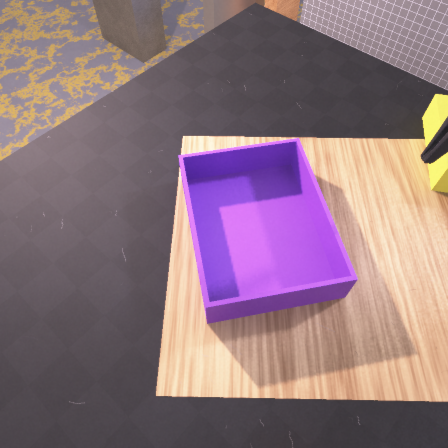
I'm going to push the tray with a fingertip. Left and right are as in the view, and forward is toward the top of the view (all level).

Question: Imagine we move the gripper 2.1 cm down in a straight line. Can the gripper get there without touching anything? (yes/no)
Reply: yes
